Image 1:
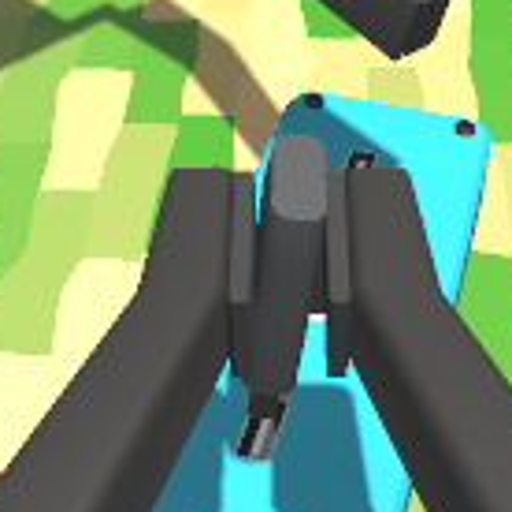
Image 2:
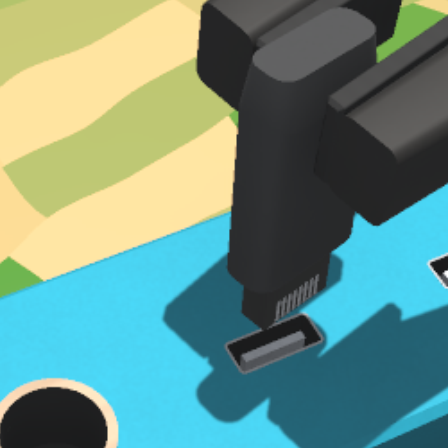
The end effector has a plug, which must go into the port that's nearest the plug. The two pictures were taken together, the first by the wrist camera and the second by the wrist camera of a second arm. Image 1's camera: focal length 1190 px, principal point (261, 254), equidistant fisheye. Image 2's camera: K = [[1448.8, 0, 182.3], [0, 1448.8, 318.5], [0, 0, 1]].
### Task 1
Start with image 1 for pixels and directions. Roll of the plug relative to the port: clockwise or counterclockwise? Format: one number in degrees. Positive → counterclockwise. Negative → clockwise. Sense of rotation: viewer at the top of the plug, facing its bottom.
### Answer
15
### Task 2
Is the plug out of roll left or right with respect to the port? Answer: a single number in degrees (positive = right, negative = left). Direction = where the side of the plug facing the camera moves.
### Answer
15
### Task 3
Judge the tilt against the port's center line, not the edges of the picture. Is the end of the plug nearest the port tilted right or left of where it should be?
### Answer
left
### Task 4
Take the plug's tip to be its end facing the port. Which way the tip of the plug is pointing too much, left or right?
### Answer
It points too much to the left.
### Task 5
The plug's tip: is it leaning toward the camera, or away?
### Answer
away
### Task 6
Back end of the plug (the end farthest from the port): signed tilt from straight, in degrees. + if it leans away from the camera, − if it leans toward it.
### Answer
-4°
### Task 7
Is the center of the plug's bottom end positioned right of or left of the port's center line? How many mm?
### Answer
Left, 0.1 mm
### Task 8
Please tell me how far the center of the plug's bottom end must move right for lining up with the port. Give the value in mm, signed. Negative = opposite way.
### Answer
0.1
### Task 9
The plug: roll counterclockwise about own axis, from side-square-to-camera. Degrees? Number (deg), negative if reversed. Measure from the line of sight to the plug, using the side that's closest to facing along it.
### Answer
7
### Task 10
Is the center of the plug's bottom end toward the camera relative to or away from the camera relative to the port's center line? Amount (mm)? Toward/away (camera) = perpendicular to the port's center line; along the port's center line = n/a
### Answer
Toward, 0.3 mm
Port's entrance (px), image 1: (262, 427)
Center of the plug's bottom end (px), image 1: (262, 387)
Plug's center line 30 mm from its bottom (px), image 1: (288, 235)
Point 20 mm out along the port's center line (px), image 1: (263, 331)
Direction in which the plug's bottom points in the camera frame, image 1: [-0.11, 0.69, 0.71]
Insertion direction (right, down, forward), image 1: [-0.01, 0.74, 0.67]
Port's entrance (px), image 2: (274, 342)
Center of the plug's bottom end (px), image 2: (283, 300)
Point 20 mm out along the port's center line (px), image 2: (291, 248)
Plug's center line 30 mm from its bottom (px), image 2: (306, 116)
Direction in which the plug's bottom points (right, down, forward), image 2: [-0.03, 0.67, 0.75]
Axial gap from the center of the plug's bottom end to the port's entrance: 9.2 mm
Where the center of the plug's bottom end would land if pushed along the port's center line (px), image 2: (276, 342)
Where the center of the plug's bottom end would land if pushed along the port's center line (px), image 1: (261, 429)
